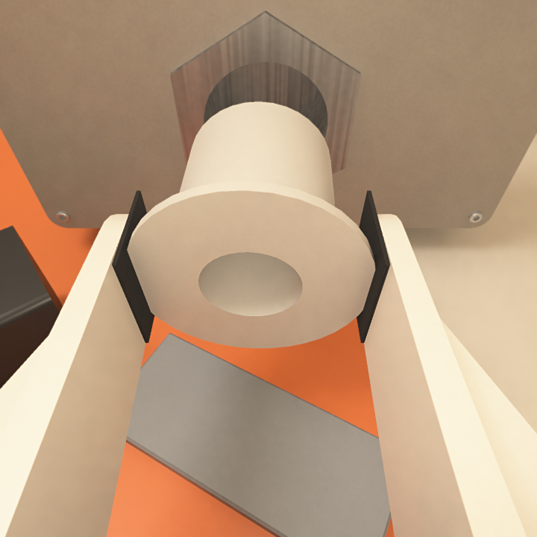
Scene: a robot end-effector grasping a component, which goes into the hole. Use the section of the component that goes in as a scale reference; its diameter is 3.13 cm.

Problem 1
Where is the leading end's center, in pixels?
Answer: [260, 167]

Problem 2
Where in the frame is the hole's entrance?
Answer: [265, 125]

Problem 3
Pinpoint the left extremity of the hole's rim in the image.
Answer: [204, 124]

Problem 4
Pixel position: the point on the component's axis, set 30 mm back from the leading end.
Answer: [252, 269]

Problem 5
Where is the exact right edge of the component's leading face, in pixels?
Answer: [329, 170]

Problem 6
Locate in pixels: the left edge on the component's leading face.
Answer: [191, 165]

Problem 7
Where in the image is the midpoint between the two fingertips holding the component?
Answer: [255, 235]

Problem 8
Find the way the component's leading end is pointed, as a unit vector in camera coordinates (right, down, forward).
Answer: [0.04, -0.76, 0.65]

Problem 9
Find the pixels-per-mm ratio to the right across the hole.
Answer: 3.8

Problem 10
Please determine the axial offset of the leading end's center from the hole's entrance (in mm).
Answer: 21.3 mm

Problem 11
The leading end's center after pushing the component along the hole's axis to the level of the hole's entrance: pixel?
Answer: [261, 119]

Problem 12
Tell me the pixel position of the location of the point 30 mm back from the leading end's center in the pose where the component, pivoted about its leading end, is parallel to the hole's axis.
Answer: [258, 267]

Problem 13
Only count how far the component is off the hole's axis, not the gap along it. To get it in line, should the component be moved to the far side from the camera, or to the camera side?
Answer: To the far side from the camera, 1.7 mm.

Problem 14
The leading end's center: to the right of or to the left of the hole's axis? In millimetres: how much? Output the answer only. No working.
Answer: left, 1.2 mm

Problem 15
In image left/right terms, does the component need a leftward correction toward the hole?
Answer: No

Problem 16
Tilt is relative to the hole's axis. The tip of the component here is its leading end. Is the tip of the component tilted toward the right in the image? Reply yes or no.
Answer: yes

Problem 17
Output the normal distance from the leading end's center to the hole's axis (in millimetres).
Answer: 2.1 mm
